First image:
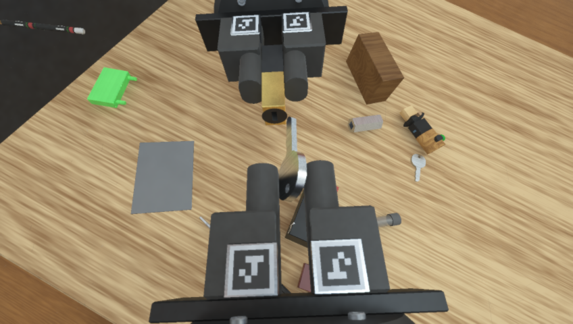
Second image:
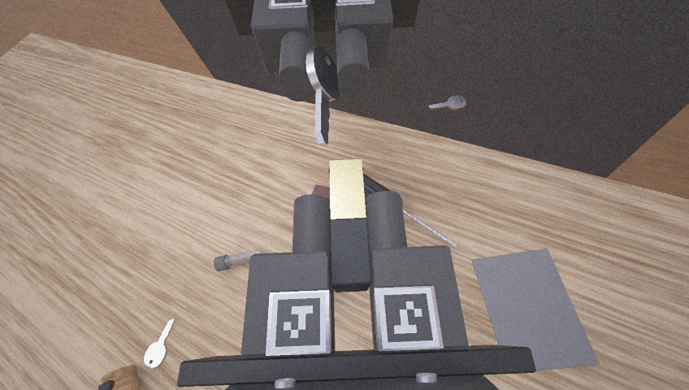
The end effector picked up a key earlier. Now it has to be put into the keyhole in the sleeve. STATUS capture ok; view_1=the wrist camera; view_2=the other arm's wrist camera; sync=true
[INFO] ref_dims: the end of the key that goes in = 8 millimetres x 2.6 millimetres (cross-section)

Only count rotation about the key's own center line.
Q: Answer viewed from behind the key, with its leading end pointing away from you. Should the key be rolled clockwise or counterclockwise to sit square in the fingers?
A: counterclockwise
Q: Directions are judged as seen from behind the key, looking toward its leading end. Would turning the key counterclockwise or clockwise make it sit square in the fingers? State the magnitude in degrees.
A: 27° counterclockwise
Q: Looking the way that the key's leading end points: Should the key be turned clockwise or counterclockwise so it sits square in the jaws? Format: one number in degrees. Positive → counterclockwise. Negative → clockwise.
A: 27
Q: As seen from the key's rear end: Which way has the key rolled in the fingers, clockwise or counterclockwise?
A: clockwise
